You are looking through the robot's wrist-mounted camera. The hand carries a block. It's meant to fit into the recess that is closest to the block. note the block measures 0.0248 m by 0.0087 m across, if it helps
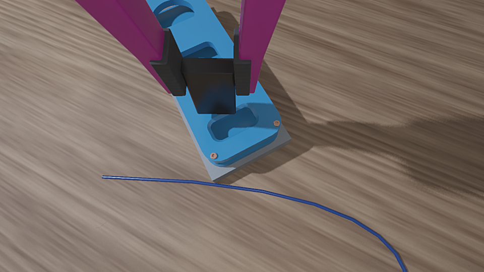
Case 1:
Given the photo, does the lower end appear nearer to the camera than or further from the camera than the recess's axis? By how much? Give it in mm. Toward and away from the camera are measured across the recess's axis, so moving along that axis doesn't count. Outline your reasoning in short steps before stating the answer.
Lower end at (216, 108), recess at (233, 122)
Gap along the axis ≈ 7.6 mm
Pushed straight in, it lands at (218, 113)
Its miss has a component of 12.4 px further from the camera
Scale that way ≈ 1.36 px/mm
Offset = 12.4 / 1.36 = 9.1 mm
Final answer: 9.1 mm further
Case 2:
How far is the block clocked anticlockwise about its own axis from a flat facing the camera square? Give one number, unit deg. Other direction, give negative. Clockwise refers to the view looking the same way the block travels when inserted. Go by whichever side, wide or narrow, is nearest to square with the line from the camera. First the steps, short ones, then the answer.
Across its lower end, its midline runs from (197, 108) to (235, 108)
Square to the camera, that would run from (197, 111) to (235, 104)
So it's rolled about 12° clockwise
Final answer: -12
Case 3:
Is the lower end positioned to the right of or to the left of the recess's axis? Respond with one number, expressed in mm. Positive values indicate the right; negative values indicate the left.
-7.8
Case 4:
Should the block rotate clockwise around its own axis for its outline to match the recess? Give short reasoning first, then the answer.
Across its lower end, its midline runs from (197, 108) to (235, 108)
Matched to the recess, that would run from (198, 116) to (233, 100)
So it's rolled about 28° clockwise
Final answer: no
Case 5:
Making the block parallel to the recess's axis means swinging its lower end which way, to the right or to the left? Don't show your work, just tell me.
right
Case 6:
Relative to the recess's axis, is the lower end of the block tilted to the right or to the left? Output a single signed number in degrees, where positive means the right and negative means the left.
-4
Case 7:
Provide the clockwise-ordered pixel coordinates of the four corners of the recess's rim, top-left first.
(208, 123), (248, 103), (258, 120), (217, 141)
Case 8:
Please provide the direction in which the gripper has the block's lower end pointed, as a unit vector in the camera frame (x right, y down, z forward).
[-0.02, 0.34, 0.94]
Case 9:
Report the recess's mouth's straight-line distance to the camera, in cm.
14.3 cm
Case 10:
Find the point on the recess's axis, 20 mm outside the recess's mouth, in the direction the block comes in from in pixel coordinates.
(230, 108)
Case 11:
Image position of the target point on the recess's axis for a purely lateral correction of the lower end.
(232, 117)
